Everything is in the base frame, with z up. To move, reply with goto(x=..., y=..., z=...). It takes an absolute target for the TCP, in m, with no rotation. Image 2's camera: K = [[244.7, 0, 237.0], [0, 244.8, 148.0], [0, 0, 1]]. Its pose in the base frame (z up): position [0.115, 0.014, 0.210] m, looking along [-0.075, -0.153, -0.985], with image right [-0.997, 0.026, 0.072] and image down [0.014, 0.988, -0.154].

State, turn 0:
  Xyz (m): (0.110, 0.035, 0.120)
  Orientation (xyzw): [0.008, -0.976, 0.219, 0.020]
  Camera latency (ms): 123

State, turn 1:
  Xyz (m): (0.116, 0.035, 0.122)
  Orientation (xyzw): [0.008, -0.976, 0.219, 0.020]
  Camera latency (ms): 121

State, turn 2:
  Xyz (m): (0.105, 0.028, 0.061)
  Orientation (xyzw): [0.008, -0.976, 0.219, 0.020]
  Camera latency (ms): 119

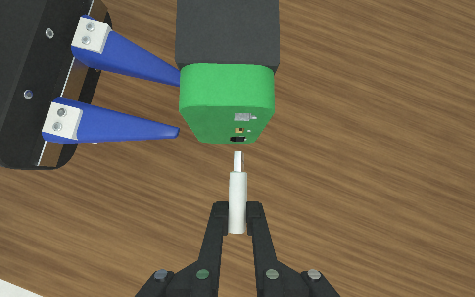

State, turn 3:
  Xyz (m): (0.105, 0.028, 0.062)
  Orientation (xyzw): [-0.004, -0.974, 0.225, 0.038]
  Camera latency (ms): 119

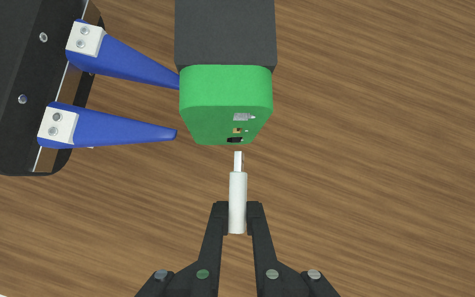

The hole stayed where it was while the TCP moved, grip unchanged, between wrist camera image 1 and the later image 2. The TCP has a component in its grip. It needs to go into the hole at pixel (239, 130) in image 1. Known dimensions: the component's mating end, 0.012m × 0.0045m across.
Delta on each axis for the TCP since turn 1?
(-0.011, -0.007, -0.060)
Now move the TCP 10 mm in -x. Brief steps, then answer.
Now at (0.105, 0.028, 0.062)
Move by (-0.010, 0.000, 0.000)
x: 0.105 - 0.010 = 0.095
y: 0.028 + 0.000 = 0.028
z: 0.062 + 0.000 = 0.062
So: goto(x=0.095, y=0.028, z=0.062)
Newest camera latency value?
119 ms
